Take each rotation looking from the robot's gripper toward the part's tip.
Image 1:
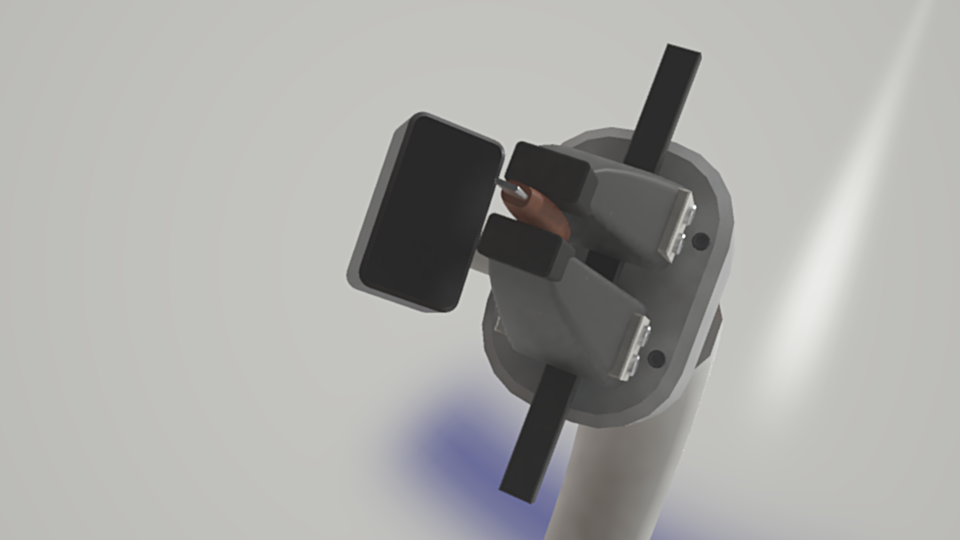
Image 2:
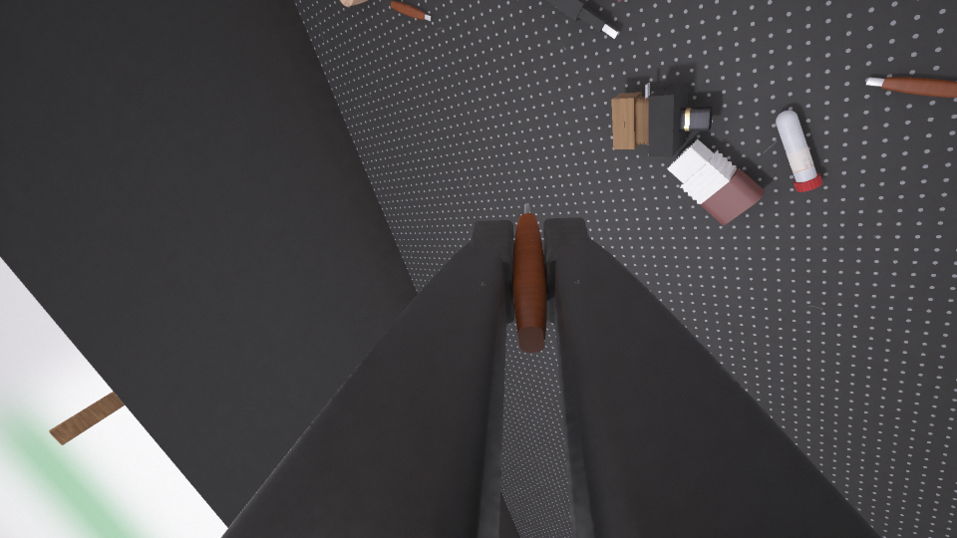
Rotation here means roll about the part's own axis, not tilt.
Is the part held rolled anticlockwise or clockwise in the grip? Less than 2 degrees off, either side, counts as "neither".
Anticlockwise
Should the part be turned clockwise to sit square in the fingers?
Yes
